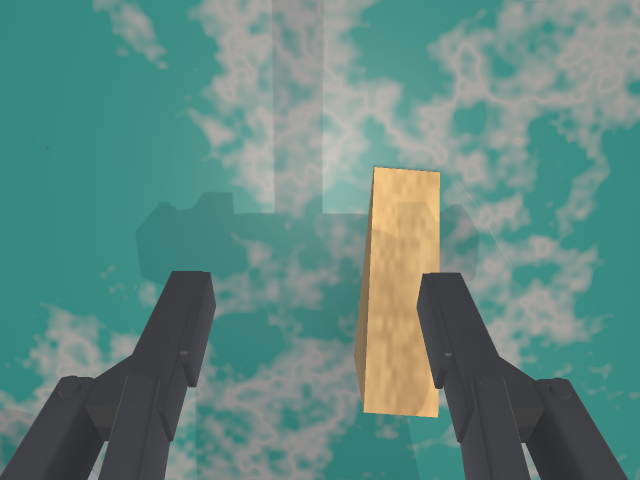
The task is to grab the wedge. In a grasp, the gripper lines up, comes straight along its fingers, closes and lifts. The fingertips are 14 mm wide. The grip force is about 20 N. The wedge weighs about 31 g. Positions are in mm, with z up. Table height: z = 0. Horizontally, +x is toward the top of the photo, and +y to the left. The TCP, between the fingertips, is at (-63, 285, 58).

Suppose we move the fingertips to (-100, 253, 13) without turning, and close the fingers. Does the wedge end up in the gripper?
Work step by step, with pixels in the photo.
Open fingertips: (319, 342) and (467, 342)
Their height above the table: 13 mm
Way in: clear.
The fingers overlap it by 33 mm from their tips.
Width at the pads: 27 mm
Once gripped, the pads press on it head-on.
Weight: about 31 g
Center of mass: (396, 307)
The pads can hold that.
Answer: Yes

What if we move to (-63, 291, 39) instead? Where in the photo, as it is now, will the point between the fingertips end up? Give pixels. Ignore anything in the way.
(297, 271)

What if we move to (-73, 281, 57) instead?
(329, 319)

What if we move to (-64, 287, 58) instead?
(308, 295)

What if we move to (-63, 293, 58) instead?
(290, 289)

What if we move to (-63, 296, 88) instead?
(269, 328)

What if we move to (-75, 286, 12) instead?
(313, 281)

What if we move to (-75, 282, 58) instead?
(326, 326)
